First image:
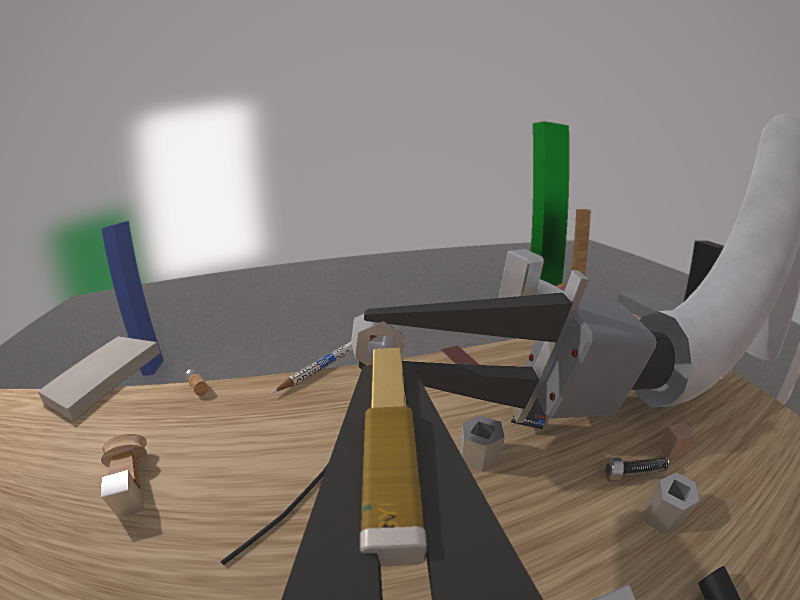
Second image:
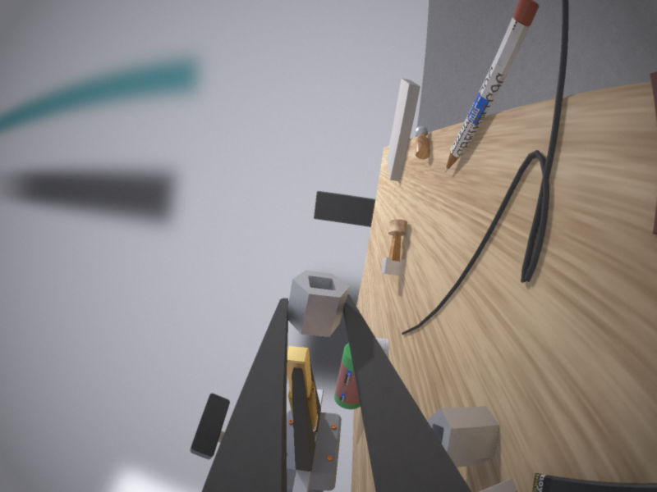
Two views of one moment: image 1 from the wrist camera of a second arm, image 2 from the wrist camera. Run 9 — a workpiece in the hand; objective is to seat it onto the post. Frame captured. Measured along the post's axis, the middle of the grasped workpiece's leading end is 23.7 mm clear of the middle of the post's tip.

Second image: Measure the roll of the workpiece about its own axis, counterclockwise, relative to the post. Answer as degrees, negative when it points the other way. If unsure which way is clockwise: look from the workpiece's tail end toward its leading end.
+13

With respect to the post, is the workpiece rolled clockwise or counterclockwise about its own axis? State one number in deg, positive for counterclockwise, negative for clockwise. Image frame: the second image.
+13

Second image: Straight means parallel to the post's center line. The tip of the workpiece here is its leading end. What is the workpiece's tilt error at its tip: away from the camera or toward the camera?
The tip is off by 8° toward the camera.

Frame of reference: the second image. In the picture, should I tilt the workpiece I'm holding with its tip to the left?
No

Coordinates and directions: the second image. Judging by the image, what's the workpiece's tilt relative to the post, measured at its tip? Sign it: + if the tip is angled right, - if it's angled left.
-13°

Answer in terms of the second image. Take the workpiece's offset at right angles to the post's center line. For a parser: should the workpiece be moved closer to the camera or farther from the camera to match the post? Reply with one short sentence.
It should be moved closer to the camera.

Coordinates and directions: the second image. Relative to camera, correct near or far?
Near
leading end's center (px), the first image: (379, 347)
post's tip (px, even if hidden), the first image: (387, 358)
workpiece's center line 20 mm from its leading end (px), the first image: (374, 333)
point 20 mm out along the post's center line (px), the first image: (387, 334)
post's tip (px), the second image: (296, 353)
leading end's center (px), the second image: (313, 321)
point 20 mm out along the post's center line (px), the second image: (293, 330)
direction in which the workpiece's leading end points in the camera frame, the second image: [-0.20, 0.93, 0.32]
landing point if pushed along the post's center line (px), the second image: (314, 349)
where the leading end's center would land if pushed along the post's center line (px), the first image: (379, 375)

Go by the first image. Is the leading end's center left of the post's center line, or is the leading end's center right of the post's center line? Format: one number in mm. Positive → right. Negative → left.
-3.9

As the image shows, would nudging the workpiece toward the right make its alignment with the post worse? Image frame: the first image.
No

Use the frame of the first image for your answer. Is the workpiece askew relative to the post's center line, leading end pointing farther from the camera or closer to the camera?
closer
